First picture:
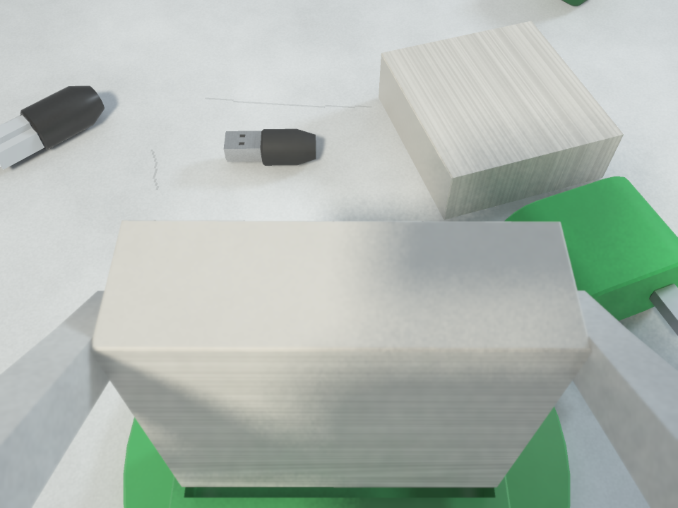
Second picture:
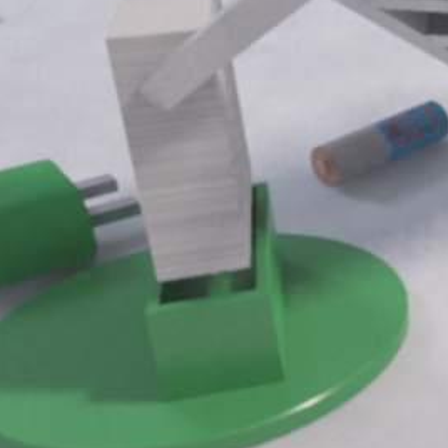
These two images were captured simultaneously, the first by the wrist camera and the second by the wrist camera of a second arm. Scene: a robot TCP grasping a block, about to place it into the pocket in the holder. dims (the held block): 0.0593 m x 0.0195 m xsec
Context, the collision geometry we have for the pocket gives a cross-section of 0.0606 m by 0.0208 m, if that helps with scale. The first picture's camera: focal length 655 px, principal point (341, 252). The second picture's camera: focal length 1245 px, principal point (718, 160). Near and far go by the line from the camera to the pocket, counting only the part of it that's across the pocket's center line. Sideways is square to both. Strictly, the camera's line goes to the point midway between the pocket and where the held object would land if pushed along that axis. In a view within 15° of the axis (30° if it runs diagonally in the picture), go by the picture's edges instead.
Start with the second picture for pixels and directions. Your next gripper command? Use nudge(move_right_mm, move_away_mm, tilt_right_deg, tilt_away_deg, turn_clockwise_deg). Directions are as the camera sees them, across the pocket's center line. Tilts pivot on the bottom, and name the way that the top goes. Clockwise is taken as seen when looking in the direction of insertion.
nudge(-0.1, 0.1, 0, 0, 0)
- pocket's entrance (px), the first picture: (339, 444)
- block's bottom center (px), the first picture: (339, 436)
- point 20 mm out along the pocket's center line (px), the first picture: (339, 407)
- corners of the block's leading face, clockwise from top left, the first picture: (195, 390), (483, 390), (496, 487), (182, 487)
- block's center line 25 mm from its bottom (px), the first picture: (340, 384)
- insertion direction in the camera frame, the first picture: [0.00, 0.58, 0.82]
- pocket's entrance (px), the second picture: (212, 240)
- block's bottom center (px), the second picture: (209, 221)
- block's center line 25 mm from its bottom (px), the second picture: (190, 127)
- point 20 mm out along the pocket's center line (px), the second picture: (197, 166)
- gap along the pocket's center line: 5.0 mm
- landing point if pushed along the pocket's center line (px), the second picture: (212, 240)
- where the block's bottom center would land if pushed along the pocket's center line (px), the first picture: (339, 445)
